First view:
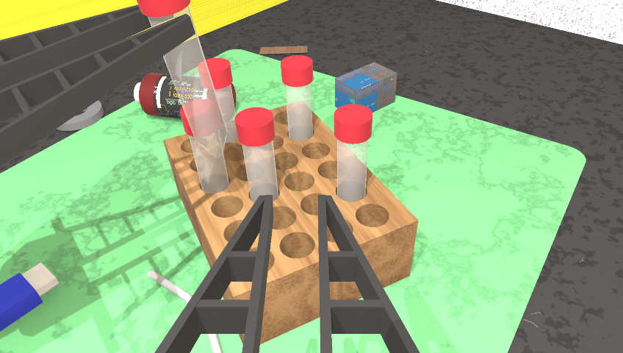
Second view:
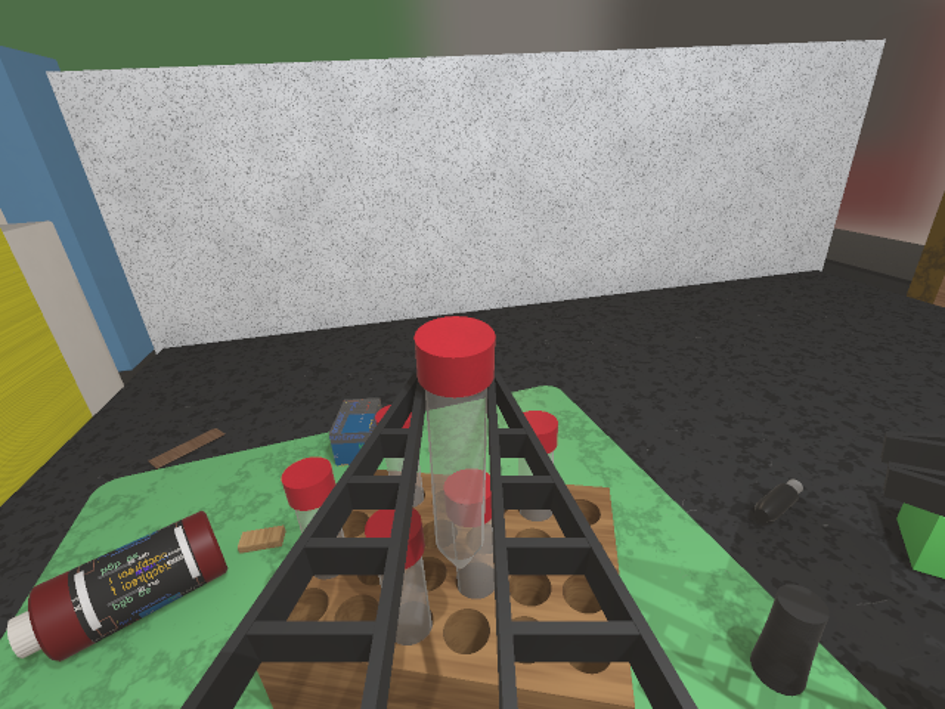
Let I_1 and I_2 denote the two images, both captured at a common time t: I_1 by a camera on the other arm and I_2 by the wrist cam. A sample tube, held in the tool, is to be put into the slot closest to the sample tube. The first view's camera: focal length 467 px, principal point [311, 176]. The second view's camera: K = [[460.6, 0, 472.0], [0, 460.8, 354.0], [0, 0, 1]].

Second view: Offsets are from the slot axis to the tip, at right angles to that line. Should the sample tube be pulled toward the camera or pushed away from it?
pulled
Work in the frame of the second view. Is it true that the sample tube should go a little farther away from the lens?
No
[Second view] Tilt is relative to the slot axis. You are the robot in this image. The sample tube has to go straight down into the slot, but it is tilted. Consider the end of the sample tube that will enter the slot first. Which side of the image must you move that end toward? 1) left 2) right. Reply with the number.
2
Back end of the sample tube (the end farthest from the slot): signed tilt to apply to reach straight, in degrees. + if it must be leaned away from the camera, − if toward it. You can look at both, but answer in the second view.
8°
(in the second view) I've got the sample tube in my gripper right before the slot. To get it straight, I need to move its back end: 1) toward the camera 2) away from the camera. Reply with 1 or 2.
2
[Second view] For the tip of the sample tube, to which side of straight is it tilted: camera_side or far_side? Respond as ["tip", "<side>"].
["tip", "far_side"]
